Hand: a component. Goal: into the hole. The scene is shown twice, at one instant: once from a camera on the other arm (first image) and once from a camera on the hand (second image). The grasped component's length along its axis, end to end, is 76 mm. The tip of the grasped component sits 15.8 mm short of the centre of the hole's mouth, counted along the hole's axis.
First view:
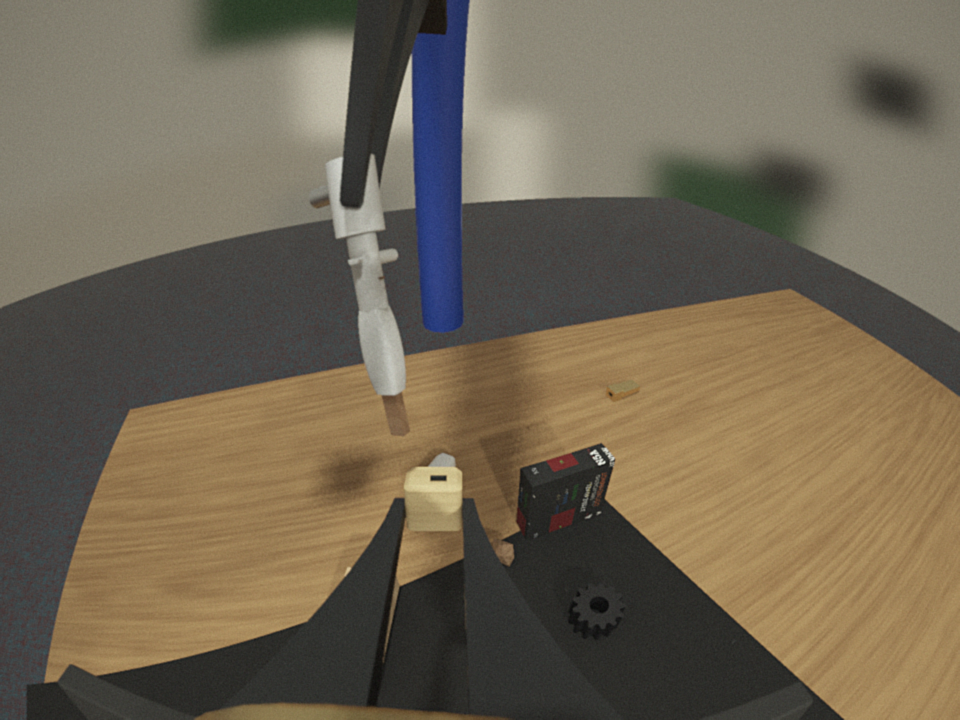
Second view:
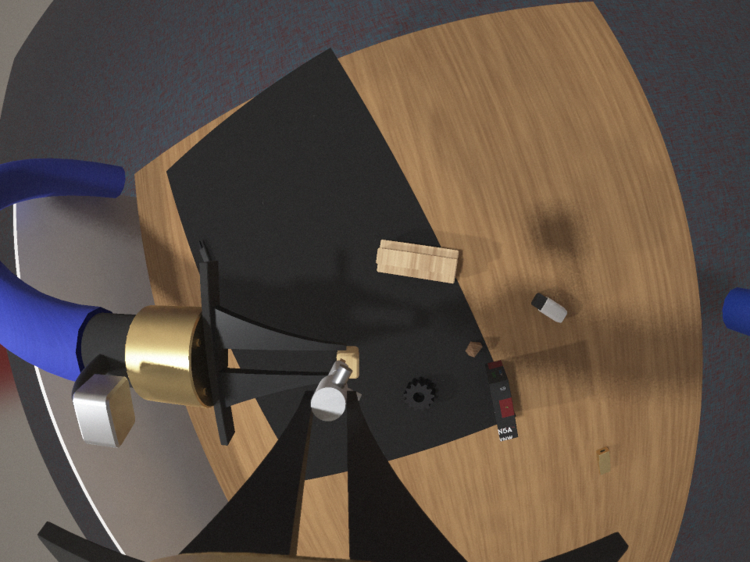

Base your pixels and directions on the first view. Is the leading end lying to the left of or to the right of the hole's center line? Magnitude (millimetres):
Left, 10.6 mm
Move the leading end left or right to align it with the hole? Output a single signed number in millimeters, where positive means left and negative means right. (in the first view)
-10.6
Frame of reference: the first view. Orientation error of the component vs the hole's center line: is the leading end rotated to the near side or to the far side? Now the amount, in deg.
Far side, 1°
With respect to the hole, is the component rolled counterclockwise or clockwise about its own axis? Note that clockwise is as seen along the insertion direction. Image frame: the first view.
Clockwise
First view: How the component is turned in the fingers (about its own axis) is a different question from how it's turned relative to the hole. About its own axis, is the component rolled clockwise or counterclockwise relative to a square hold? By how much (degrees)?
Can't tell exactly from this view: somewhere between 47° clockwise and 18° clockwise. A closer look or another angle would help.
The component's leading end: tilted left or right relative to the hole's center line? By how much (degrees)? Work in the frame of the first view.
Right, 9°
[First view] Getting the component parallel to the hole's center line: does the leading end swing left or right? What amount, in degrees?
Left, 9°
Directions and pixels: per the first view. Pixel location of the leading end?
[400, 433]
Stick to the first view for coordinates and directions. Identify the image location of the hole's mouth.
[438, 478]
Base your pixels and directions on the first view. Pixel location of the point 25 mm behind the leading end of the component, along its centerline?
[382, 350]
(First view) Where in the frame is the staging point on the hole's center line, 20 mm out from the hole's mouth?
[437, 417]
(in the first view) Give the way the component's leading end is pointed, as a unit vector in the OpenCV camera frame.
[0.14, 0.95, 0.28]
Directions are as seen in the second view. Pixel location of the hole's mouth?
[345, 369]
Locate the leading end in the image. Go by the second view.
[341, 362]
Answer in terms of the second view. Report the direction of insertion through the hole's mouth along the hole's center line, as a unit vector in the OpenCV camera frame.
[-0.06, -0.12, 0.99]
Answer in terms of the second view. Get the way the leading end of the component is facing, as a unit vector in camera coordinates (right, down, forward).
[-0.03, 0.04, 1.00]
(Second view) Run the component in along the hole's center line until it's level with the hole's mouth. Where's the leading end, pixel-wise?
[342, 353]
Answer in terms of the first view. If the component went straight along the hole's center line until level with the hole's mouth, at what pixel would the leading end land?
[403, 480]
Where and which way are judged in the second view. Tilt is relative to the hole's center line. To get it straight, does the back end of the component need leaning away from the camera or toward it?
Away from the camera
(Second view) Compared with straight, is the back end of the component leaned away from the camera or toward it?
Toward the camera
